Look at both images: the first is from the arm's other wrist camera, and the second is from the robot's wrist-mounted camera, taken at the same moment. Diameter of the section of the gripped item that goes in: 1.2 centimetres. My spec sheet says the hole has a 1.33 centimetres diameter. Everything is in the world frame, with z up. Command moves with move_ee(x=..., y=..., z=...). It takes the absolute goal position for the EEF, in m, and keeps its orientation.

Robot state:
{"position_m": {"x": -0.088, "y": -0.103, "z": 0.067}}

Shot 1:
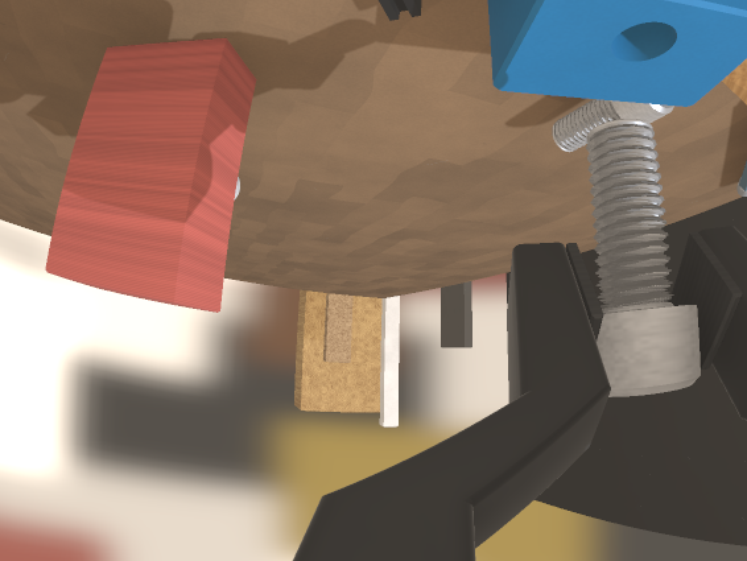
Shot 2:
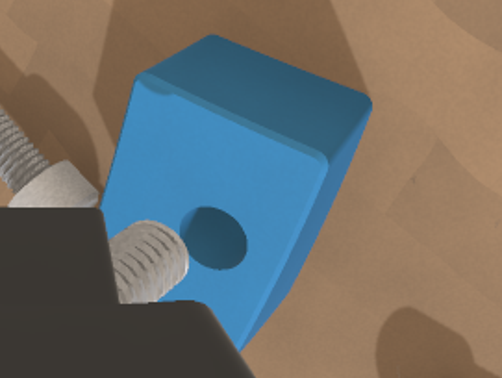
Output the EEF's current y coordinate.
-0.103 m
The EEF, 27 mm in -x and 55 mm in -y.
move_ee(x=-0.115, y=-0.158, z=0.067)
